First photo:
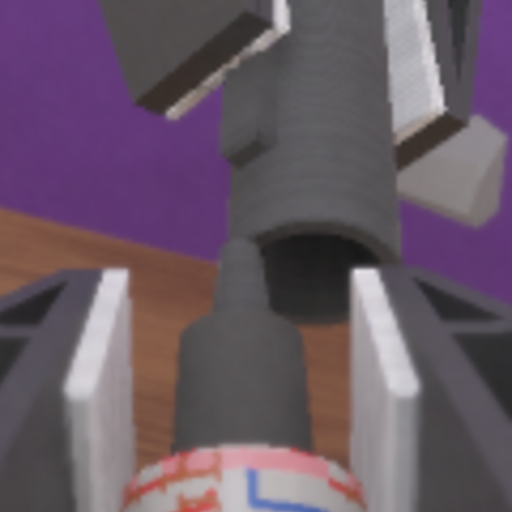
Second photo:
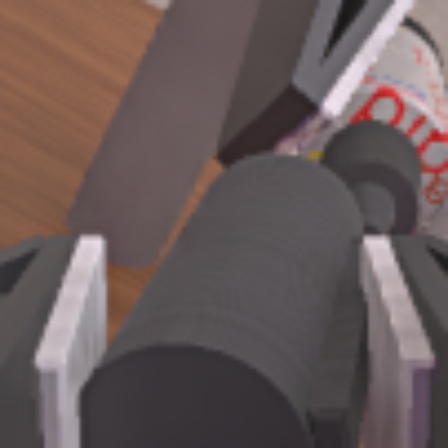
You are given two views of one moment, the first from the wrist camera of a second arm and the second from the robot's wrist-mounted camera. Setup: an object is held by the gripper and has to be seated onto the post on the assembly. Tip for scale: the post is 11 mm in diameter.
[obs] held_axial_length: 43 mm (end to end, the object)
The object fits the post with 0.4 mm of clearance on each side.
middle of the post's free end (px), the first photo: [240, 251]
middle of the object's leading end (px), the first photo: [314, 276]
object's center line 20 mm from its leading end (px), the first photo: [312, 114]
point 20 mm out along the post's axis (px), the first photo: [238, 82]
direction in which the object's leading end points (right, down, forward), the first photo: [-0.01, 0.63, -0.78]
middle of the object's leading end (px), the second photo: [279, 233]
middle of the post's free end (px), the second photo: [365, 241]
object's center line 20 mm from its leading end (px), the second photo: [245, 316]
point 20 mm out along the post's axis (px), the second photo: [358, 326]
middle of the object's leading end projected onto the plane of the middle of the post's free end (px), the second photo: [280, 231]
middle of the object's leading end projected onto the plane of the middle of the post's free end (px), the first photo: [314, 281]
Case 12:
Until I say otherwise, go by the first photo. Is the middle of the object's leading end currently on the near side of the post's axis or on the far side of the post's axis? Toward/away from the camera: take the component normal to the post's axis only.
far side
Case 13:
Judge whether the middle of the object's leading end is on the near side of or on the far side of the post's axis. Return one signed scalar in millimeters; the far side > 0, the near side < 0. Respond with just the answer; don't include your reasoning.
+4.6
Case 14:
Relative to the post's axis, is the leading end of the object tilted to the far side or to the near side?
near side
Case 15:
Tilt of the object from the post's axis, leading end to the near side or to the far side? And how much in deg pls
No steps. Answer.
1.9° to the near side
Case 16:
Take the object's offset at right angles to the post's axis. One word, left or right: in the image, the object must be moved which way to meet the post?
left
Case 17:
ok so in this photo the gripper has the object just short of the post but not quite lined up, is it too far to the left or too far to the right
too far to the right
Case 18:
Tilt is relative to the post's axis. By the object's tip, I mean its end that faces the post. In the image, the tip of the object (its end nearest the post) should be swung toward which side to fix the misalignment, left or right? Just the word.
right
